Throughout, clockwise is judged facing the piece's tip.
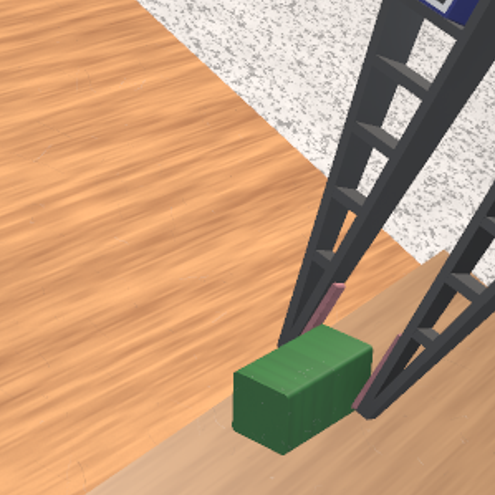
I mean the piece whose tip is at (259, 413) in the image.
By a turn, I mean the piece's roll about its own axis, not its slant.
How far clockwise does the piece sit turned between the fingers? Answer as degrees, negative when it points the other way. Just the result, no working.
-16.9
